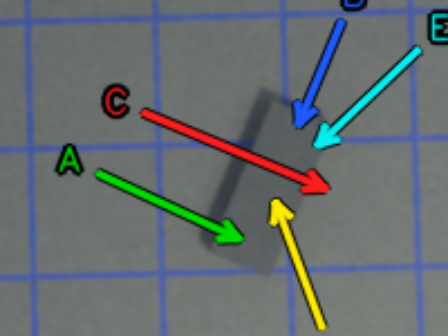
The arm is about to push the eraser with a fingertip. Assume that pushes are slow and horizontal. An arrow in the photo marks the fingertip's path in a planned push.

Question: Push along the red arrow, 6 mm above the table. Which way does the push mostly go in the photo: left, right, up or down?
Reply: right

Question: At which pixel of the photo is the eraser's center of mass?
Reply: (271, 190)

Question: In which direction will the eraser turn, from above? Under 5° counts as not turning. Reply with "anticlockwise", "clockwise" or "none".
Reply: clockwise
